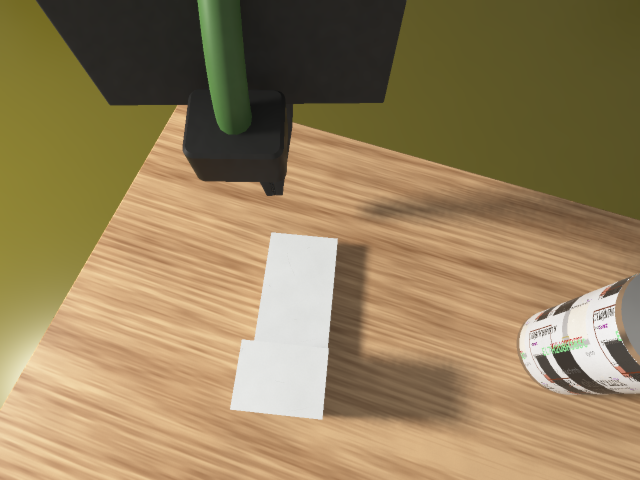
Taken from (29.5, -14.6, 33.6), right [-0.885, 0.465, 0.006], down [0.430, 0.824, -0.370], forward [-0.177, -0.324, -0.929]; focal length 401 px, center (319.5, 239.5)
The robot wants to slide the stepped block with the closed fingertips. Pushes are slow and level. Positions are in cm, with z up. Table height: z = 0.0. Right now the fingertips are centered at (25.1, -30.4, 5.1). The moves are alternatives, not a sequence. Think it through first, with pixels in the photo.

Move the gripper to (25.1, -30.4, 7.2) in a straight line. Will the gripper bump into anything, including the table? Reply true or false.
Path of the gripper's tip: (274, 186) to (272, 173)
Height above the table: 5.1 cm to 7.2 cm
Nothing is in the way.
Answer: false

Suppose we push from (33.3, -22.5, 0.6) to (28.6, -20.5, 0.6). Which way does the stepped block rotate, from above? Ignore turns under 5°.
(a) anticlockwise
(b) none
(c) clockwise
Center of mass: (290, 344)
Path: (231, 330) to (293, 326)
Looking along the push, its line passes 1.7 cm left of the center of mass.
Pushing on the left turns it clockwise.
Answer: c

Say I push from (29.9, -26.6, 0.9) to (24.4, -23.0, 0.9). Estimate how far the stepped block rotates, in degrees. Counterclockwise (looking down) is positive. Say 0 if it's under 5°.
Center of mass: (290, 344)
Path: (248, 268) to (324, 275)
Looking along the push, its line passes 6.1 cm left of the center of mass.
Pushing on the left turns it clockwise.
Answer: -36

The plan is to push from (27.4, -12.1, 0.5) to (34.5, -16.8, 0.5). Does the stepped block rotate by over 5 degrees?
Center of mass: (290, 344)
Path: (357, 417) to (245, 404)
Looking along the push, its line passes 4.6 cm left of the center of mass.
Pushing on the left turns it clockwise.
Answer: Yes.

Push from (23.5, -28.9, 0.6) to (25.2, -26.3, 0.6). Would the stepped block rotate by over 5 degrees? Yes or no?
Center of mass: (290, 344)
Path: (303, 216) to (298, 248)
Looking along the push, its line passes 0.4 cm right of the center of mass.
That leaves almost no lever to turn it.
Answer: No
